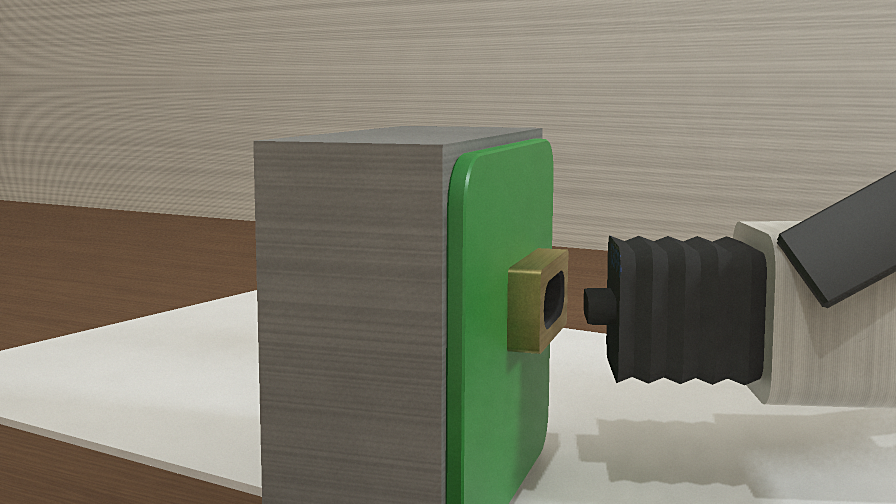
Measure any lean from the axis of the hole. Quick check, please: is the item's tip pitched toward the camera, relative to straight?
Yes

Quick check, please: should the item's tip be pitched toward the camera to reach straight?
No

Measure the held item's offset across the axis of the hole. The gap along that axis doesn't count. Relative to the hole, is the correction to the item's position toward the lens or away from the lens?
Toward the lens

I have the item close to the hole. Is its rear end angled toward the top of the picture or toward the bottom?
Top

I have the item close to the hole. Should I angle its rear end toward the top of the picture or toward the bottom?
Bottom

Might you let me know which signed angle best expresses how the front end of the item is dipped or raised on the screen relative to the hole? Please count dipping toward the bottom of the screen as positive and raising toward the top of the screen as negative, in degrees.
+3°

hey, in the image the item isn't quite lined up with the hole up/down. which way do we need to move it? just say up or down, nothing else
up
